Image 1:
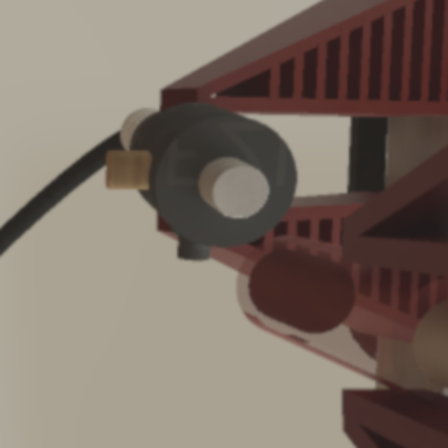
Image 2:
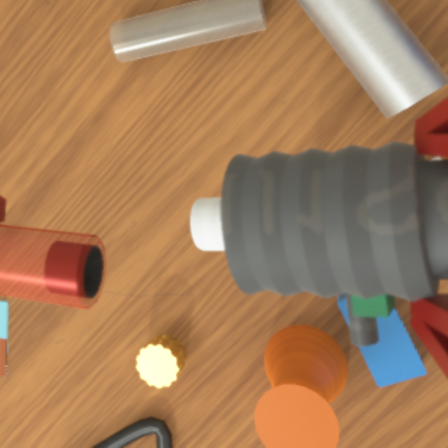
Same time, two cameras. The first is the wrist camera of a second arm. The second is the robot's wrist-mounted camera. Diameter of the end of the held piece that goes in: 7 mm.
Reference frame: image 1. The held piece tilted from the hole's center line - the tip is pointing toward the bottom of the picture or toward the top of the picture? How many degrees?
9 degrees down

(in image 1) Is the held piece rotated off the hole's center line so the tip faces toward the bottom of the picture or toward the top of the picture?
down

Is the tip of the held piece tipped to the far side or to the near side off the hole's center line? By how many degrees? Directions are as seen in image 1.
6 degrees to the near side

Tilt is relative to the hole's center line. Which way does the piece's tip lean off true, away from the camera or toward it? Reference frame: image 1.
Toward
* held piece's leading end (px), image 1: x=240, y=192
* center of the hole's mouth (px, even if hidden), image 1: x=284, y=284
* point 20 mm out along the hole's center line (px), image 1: x=206, y=258
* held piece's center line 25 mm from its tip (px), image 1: x=190, y=160
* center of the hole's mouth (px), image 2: x=93, y=271
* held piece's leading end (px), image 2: x=200, y=224
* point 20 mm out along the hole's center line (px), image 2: x=227, y=290
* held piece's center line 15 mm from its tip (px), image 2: x=314, y=221
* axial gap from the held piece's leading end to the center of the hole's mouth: 16.7 mm
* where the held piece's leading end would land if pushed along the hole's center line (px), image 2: x=88, y=213
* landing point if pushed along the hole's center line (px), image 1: x=311, y=202

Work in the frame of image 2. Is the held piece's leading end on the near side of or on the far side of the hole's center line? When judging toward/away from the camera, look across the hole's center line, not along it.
near side
